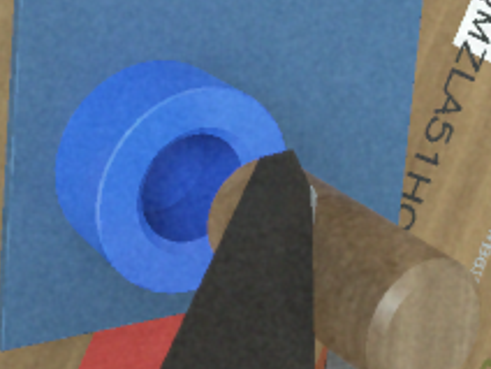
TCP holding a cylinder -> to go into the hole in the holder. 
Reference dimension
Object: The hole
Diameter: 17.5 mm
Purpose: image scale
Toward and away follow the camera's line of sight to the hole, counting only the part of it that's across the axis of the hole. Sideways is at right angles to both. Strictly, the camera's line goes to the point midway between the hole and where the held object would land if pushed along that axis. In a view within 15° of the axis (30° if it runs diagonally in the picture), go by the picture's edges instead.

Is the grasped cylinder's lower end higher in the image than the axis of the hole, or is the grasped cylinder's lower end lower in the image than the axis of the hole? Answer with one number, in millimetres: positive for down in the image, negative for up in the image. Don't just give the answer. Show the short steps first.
Tip at (255, 211), hole at (198, 191)
Gap along the axis ≈ 15.1 mm
Pushed straight in, it lands at (205, 176)
Its miss has a component of 16.8 px up in the image
Scale that way ≈ 6.65 px/mm
Offset = 16.8 / 6.65 = 2.5 mm
=> -2.5

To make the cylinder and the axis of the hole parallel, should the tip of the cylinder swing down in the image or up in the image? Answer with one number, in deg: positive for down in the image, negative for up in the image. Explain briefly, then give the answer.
Tip at (255, 211)
30 mm back along its center line: (378, 296)
If it were straight, that would be at (379, 297)
The difference has a component of 0.8 px up in the image
At about 8.3 px/mm, that's 0.8 / 8.3 = 0.1 mm
Its back end leans asin(0.1 / 30) = 0° that way
=> 0
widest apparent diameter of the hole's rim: 117 px
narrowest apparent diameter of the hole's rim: 92 px
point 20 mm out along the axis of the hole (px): (264, 240)
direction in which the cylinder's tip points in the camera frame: [-0.57, -0.17, 0.80]
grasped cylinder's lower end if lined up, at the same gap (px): (247, 227)
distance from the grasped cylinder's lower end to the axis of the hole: 2.6 mm
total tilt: 1 degree
